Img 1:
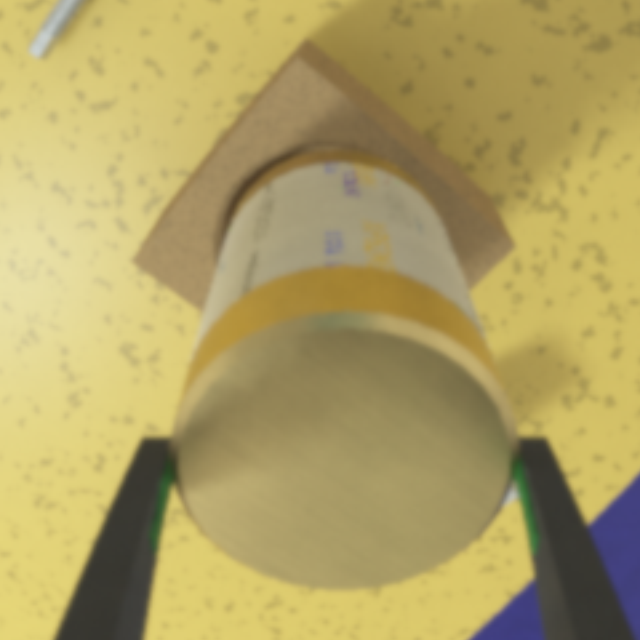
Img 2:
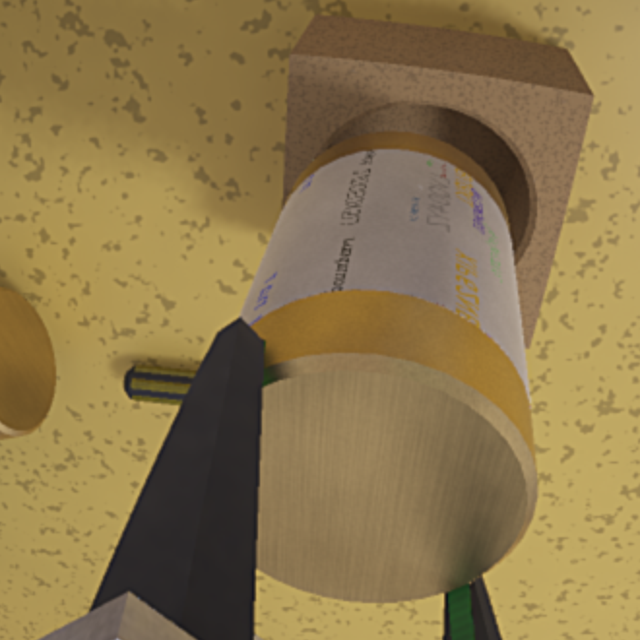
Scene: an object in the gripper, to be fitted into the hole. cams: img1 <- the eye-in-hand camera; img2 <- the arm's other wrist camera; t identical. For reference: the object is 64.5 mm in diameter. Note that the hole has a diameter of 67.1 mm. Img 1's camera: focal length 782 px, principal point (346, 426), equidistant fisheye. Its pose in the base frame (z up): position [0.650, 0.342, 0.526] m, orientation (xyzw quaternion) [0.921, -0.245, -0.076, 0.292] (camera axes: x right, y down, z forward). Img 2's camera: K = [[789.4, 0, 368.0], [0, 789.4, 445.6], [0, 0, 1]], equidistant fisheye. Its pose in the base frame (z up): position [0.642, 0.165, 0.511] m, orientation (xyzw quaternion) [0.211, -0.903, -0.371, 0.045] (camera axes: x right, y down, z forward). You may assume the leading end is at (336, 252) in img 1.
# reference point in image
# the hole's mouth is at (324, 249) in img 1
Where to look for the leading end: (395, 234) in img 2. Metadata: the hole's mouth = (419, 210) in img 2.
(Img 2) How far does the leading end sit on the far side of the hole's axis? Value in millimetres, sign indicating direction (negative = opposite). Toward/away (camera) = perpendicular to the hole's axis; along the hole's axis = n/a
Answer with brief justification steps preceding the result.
Img 2: leading end at (395, 234), hole at (419, 210)
Img 1: leading end at (336, 252), hole at (324, 249)
Let g be the gap along the axis, d the offset away from img 2's camera, and s the offset to the right in img 2
s ≈ -6.5 mm
In img 2 it looks 7.1 mm out along the axis: 0.45 g + 0.89 d + 0.03 s = 7.1
In img 1 it looks 0.8 mm out along the axis: 0.38 g - 0.52 d + 0.77 s = 0.8
Solving: g = 15.7 mm, d = 0.3 mm
Final answer: 0.3

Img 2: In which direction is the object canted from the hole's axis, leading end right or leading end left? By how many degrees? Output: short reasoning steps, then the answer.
Leading end at (395, 234)
50 mm back along its center line: (382, 332)
If it were straight, that would be at (385, 335)
The difference has a component of 3.1 px left
At about 4.29 px/mm, that's 3.1 / 4.29 = 0.7 mm
Its tail end leans asin(0.7 / 50) = 1° that way, so its leading end points right
Final answer: Right, 1°

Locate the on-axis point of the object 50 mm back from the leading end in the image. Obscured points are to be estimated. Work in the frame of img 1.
(339, 332)

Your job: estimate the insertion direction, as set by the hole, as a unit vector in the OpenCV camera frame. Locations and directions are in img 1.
[0.00, -0.58, 0.82]

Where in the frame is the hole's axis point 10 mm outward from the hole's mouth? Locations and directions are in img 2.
(419, 225)

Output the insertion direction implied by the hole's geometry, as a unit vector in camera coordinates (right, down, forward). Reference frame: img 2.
[0.08, -0.69, 0.72]

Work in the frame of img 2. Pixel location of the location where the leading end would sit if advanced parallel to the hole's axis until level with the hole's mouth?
(398, 209)

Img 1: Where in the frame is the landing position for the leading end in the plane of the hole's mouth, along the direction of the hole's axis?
(336, 234)

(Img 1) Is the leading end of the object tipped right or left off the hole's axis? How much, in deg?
Left, 1°

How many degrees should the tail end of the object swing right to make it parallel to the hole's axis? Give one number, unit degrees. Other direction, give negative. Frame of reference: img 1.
-1
